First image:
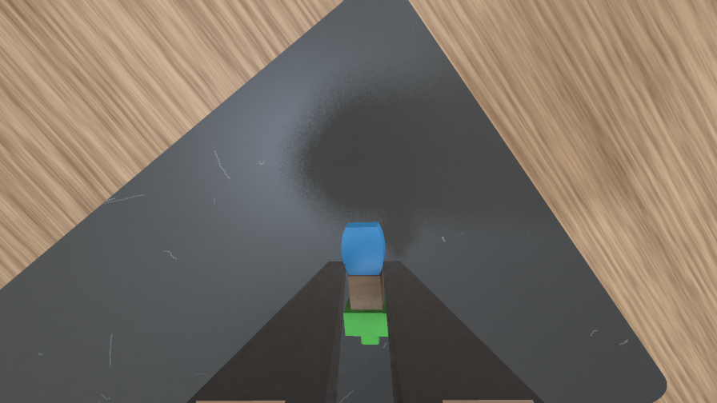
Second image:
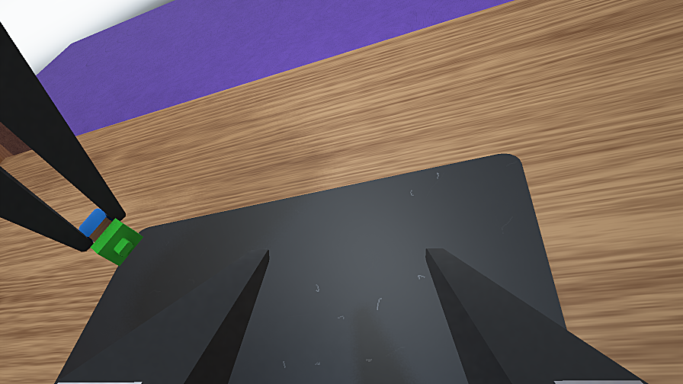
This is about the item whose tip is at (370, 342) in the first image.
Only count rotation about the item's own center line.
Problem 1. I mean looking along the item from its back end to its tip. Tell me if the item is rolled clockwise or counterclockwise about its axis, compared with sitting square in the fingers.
Clockwise
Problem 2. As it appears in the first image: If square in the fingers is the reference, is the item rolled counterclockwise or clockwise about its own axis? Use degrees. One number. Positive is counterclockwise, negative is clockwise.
-8
